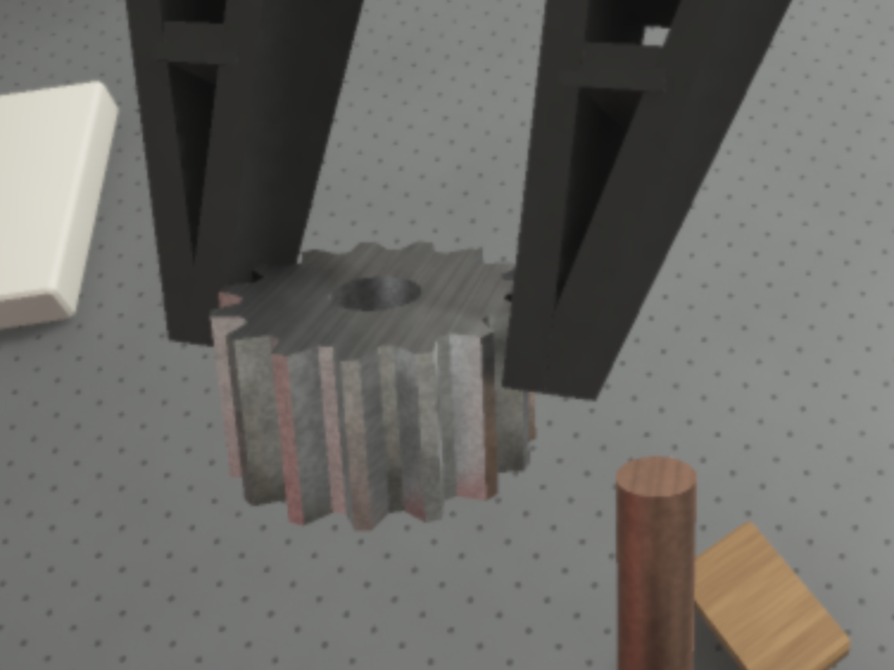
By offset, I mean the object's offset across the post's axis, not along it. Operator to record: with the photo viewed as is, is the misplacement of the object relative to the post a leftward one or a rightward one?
Leftward
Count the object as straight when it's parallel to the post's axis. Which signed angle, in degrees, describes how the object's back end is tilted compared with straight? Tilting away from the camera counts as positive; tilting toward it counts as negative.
-2°
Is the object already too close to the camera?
No
